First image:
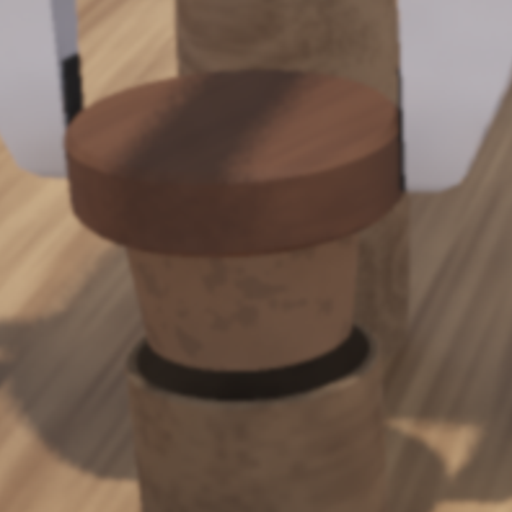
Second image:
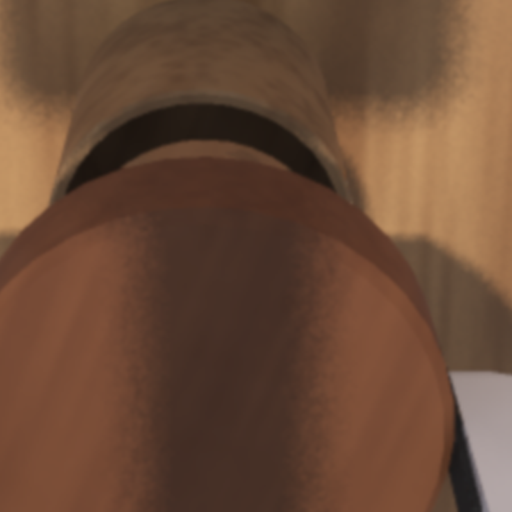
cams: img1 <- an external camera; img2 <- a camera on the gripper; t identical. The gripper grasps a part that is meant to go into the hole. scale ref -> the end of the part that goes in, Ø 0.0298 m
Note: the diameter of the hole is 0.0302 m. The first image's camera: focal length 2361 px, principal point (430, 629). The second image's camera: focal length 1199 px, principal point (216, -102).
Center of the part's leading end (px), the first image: (249, 328)
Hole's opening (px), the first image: (252, 352)
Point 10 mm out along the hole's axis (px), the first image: (247, 279)
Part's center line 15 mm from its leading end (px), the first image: (241, 218)
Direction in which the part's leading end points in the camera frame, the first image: [0.03, 0.86, 0.51]
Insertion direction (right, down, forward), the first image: [0.04, 0.86, 0.50]
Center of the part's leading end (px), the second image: (204, 255)
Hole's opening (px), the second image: (200, 232)
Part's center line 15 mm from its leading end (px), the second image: (203, 343)
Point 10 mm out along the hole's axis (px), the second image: (199, 286)
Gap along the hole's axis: 3 mm
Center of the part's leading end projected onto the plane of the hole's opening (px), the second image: (204, 240)
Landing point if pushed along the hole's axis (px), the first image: (251, 349)

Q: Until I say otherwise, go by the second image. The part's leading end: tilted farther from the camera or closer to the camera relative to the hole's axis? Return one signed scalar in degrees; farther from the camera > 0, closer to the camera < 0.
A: 0

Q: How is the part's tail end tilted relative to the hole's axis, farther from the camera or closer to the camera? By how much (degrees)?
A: 0°

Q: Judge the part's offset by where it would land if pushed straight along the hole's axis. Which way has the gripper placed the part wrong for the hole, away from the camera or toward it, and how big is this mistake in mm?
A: Away from the camera, 1 mm.

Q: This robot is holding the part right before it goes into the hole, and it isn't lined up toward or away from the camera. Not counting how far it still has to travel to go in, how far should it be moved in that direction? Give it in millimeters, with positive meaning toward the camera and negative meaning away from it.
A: +1 mm

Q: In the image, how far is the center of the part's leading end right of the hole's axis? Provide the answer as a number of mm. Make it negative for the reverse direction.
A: 0

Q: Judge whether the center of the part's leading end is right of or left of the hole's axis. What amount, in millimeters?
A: 0 mm

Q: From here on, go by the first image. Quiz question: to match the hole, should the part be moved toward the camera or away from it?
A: Toward it

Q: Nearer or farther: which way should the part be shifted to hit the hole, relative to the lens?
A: Nearer

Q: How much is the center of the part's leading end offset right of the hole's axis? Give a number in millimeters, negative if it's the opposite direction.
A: 0
